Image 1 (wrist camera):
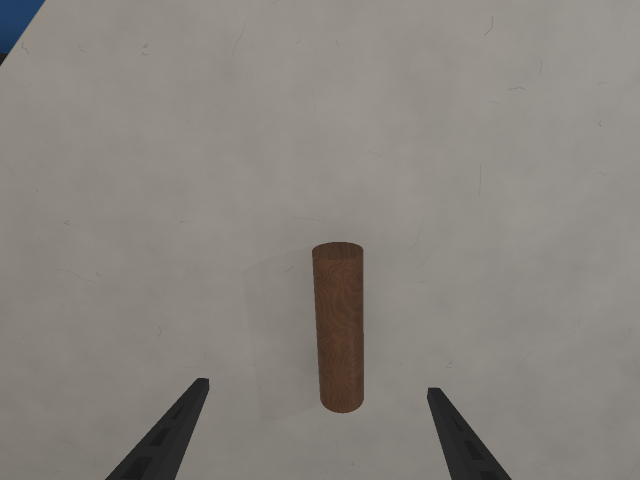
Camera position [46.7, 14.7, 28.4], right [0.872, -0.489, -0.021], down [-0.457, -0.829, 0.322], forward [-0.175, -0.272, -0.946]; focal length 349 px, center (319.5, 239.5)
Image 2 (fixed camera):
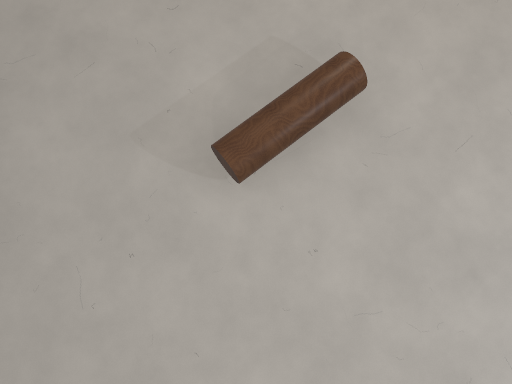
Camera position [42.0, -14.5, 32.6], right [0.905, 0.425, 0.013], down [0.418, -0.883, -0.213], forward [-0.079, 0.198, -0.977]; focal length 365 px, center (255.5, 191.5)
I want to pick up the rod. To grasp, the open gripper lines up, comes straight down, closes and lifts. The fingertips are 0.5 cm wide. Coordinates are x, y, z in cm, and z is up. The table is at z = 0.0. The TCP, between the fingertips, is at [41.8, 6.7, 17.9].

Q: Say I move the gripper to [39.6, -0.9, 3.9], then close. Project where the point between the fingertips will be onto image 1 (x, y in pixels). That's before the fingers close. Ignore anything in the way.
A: [344, 340]

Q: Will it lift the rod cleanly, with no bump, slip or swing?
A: No
